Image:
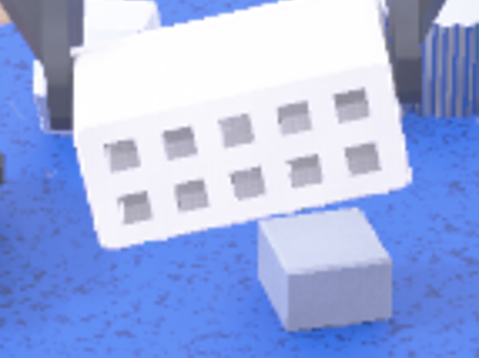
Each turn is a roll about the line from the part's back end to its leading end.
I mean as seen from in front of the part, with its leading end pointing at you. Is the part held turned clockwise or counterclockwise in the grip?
Counterclockwise
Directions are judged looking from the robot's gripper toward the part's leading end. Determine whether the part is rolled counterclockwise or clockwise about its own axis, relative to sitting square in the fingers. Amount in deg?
Clockwise, 8°
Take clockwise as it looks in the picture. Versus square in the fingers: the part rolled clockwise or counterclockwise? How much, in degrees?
Counterclockwise, 8°
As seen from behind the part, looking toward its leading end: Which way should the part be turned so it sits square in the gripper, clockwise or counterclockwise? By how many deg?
Counterclockwise, 8°
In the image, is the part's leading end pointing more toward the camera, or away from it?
Toward
